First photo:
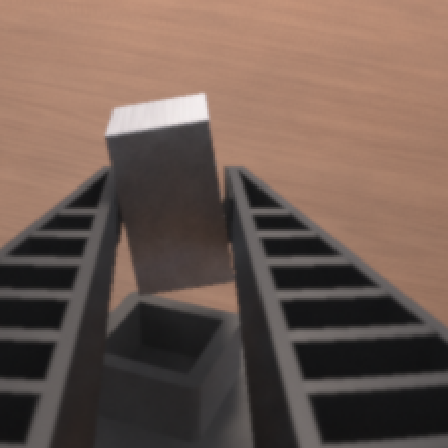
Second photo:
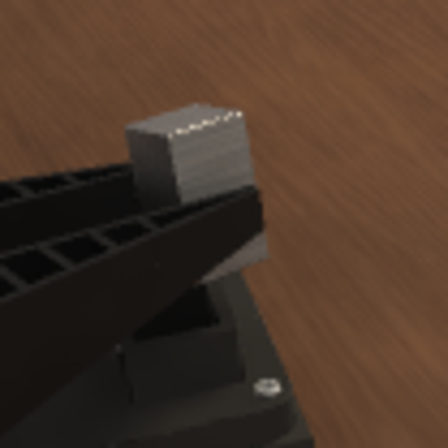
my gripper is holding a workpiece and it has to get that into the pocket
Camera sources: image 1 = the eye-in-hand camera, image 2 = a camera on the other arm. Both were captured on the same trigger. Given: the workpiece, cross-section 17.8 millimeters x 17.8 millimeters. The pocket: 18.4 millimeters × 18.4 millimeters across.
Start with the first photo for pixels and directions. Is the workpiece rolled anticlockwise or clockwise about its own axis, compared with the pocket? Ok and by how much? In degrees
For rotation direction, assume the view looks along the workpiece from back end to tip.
anticlockwise, 24°
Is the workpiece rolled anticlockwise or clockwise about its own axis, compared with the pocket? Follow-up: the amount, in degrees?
anticlockwise, 24°
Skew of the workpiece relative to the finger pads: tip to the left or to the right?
right
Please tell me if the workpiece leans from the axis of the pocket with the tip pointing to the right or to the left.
right
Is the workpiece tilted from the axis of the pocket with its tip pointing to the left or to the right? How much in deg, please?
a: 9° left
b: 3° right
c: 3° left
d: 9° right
d
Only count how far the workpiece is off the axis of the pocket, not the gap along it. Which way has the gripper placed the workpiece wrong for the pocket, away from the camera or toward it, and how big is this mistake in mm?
Away from the camera, 9 mm.
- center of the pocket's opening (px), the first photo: [161, 335]
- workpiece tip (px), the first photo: [186, 267]
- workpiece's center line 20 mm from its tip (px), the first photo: [168, 172]
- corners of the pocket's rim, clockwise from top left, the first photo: [139, 300], [224, 320], [187, 374], [95, 349]
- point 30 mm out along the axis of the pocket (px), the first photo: [158, 192]
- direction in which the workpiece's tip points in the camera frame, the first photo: [0.17, 0.95, 0.26]
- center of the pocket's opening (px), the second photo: [170, 312]
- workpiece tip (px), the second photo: [211, 264]
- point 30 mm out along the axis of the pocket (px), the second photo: [146, 185]
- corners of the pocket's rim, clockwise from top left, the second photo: [122, 302], [205, 283], [220, 323], [134, 343]
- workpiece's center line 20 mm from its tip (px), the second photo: [193, 173]
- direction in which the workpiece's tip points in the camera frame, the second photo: [0.16, 0.92, 0.36]
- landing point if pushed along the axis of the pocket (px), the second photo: [217, 304]
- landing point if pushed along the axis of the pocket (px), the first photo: [186, 309]
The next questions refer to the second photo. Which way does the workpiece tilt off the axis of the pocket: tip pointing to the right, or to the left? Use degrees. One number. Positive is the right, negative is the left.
+1
